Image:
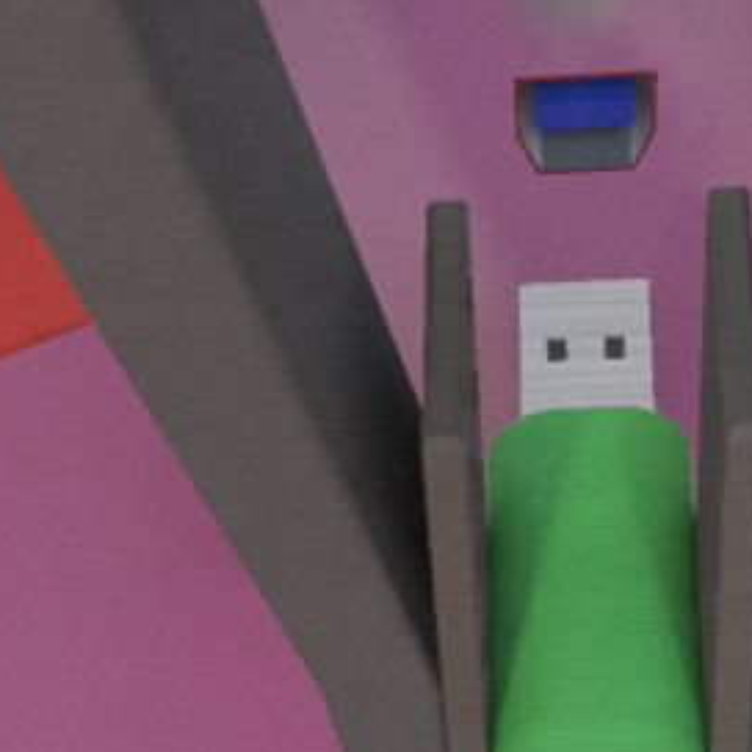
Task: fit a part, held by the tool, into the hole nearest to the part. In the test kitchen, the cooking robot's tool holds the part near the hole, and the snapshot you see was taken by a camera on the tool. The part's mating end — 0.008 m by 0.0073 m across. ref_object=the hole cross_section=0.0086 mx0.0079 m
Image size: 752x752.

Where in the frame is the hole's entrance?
[585, 123]
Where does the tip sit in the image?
[583, 318]
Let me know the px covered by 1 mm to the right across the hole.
15.2
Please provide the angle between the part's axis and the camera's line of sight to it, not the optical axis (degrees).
48
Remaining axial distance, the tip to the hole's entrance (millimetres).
15.2 mm
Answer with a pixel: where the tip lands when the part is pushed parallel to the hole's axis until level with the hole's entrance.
[578, 143]
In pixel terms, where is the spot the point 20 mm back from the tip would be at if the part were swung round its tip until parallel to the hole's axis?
[591, 573]
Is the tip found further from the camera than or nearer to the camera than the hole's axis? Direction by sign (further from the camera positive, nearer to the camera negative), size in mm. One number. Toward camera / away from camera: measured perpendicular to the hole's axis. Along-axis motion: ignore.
1.7
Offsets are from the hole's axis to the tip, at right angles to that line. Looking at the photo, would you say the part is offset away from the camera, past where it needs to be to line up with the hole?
Yes
